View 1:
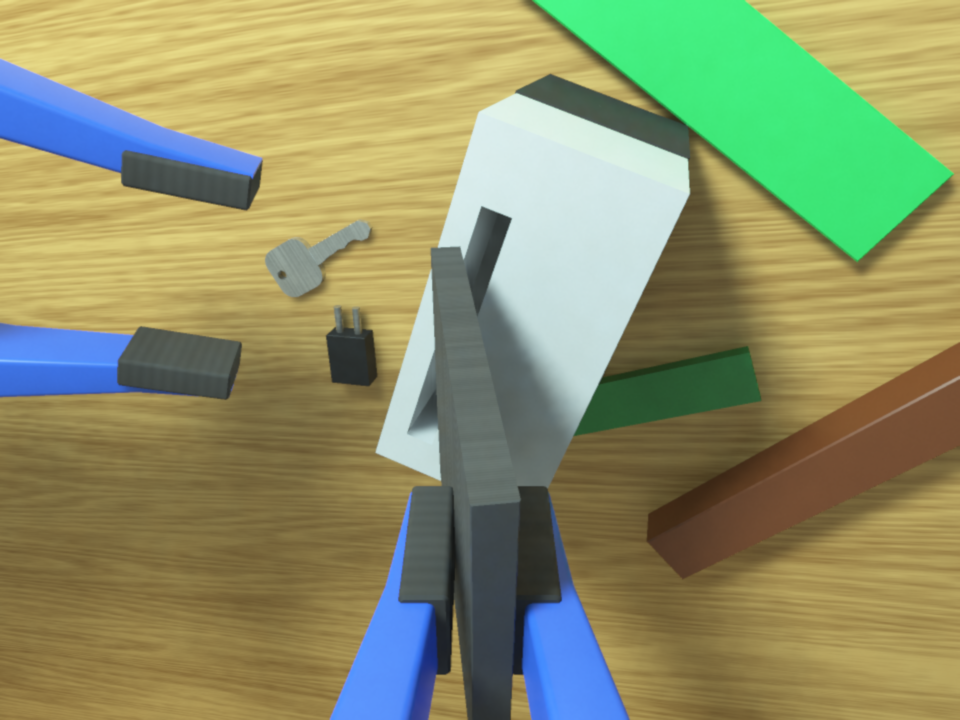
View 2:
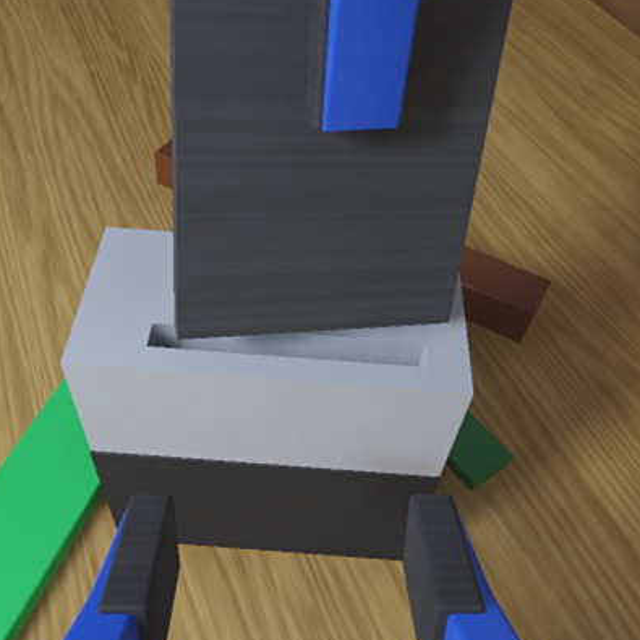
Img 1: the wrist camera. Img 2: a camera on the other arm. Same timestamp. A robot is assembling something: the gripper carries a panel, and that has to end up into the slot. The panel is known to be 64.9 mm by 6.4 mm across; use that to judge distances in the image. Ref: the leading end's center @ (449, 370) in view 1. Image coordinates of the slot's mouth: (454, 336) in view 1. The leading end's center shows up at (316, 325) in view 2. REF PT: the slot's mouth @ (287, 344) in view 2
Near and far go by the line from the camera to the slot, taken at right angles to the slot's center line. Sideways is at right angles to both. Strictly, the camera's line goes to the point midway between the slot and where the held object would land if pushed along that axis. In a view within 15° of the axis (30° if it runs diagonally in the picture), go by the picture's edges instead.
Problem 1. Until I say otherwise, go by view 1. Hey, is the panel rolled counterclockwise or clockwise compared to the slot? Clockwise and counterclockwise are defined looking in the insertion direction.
Counterclockwise
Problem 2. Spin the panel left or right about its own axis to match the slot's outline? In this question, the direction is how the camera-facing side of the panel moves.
Right
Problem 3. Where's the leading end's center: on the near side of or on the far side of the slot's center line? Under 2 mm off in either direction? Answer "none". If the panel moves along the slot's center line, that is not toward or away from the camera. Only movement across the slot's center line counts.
Far side
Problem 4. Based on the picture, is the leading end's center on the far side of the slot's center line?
Yes
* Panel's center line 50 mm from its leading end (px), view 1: (472, 525)
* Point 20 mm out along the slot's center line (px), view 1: (428, 373)
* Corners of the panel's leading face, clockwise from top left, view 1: (430, 247), (460, 245), (464, 469), (440, 471)
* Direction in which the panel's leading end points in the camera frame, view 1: [-0.12, -0.55, 0.82]
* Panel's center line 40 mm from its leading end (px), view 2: (333, 150)
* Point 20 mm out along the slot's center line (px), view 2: (291, 285)
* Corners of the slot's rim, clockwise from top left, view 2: (152, 322), (426, 343), (427, 367), (146, 346)
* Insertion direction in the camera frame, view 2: [-0.04, 0.61, 0.79]
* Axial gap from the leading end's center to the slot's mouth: 5.3 mm
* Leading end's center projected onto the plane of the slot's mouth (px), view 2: (314, 339)
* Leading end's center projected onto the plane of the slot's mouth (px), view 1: (455, 361)
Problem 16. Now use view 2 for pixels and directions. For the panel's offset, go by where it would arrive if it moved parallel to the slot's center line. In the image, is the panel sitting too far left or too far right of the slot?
Right
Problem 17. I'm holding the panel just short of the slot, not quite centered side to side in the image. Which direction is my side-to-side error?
Rightward.
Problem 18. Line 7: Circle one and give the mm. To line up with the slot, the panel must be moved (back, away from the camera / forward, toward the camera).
Forward, toward the camera, 2.2 mm
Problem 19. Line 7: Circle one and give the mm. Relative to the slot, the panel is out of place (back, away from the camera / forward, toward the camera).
Back, away from the camera, 2.2 mm
